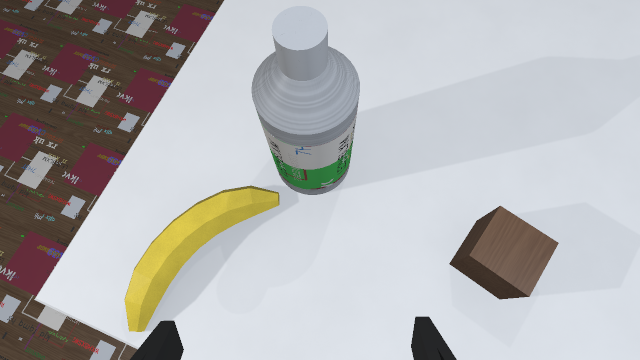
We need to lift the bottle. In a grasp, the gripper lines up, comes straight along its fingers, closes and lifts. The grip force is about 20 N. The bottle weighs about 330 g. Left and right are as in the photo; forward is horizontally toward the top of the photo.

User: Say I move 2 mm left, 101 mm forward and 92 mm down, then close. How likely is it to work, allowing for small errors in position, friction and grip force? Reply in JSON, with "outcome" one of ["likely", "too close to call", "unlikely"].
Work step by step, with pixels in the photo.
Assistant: Open fingertips: (253, 155) and (363, 153)
Their height above the table: 97 mm
Way in: clear.
Between the pads: nothing. They close 1 mm short of it.
Answer: {"outcome": "unlikely"}
